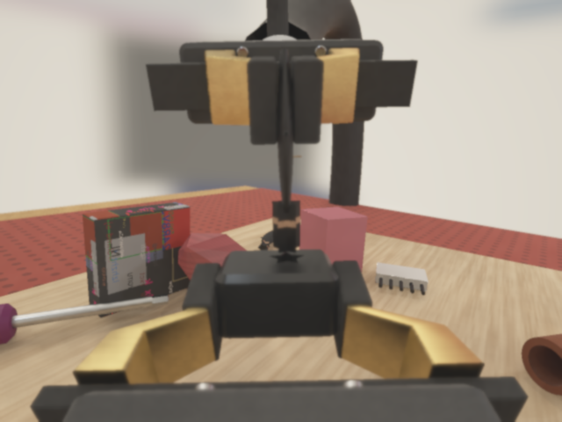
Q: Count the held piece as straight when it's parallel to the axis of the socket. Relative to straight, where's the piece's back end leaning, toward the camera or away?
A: It's leaning toward the camera.
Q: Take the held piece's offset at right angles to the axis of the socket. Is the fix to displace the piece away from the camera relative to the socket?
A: No
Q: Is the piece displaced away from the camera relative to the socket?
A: Yes
